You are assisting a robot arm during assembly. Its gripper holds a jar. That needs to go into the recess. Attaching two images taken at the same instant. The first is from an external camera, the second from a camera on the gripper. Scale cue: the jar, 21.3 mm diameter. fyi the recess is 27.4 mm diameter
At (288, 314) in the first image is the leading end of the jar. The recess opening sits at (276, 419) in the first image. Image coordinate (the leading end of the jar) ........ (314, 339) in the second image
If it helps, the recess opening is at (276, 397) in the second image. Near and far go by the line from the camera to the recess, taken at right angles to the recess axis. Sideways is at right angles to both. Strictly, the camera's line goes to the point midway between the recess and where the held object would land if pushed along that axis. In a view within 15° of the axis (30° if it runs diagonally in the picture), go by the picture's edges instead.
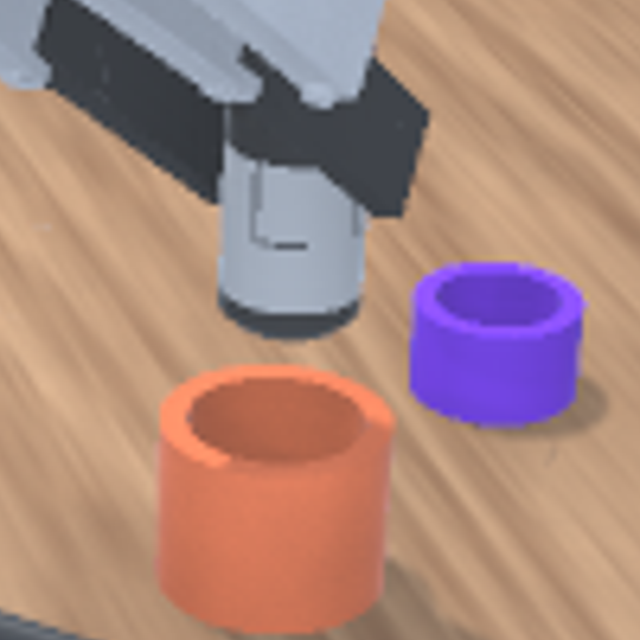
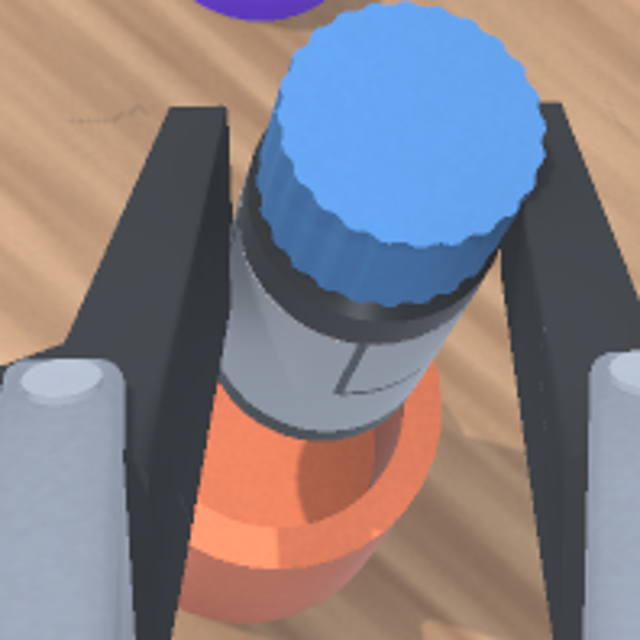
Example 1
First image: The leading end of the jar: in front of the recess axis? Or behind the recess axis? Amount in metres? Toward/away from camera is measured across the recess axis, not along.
In front, 0.0006 m

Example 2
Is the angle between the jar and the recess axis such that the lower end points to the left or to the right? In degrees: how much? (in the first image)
0°

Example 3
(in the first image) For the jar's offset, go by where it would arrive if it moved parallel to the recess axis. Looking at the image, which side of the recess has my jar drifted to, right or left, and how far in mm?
Right, 1.1 mm

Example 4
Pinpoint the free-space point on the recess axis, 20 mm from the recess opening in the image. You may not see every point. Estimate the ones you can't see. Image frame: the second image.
(303, 333)

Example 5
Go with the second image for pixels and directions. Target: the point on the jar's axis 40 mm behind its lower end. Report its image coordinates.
(392, 166)

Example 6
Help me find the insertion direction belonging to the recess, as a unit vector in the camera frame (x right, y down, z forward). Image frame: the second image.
[-0.20, 0.47, 0.86]

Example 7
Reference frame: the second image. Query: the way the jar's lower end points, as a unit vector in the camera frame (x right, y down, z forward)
[-0.20, 0.47, 0.86]

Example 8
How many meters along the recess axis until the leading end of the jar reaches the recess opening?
0.0183 m

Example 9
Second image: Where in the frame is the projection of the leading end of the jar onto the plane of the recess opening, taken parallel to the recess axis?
(288, 397)

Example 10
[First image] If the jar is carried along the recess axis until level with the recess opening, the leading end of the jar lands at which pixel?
(283, 421)
